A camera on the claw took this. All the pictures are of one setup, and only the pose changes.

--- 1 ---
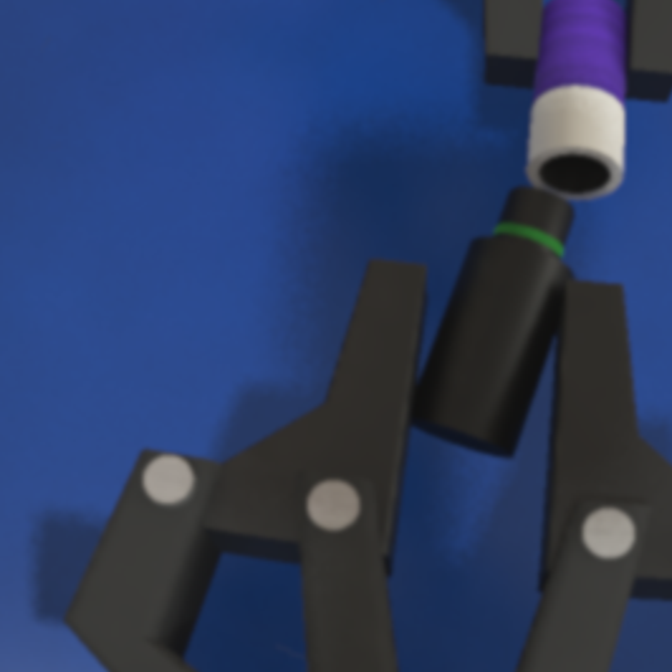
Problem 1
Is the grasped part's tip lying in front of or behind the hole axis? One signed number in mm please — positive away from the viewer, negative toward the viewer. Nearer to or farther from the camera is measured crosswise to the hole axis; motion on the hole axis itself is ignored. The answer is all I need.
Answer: 1.6
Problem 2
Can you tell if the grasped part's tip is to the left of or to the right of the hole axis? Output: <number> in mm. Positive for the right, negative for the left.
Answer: -3.3
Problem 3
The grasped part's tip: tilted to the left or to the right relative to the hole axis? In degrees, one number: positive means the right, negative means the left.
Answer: 14
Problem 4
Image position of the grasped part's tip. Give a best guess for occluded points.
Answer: (542, 201)
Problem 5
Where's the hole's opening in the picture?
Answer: (574, 174)

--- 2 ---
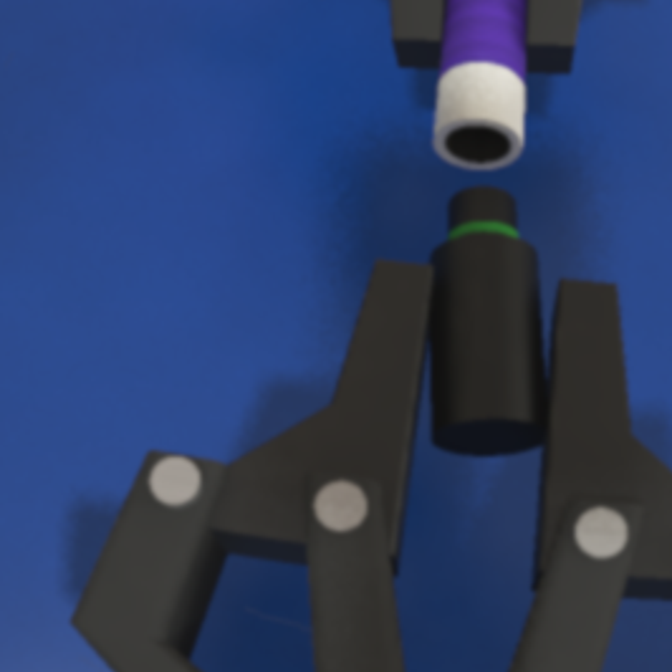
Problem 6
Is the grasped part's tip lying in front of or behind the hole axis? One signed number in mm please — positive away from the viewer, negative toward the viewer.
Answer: -2.3
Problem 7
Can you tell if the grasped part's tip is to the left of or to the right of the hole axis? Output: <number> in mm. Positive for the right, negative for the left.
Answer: 0.9
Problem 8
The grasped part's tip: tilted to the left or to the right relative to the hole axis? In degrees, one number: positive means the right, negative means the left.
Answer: -5
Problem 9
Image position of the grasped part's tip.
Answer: (481, 203)
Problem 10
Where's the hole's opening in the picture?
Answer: (477, 144)
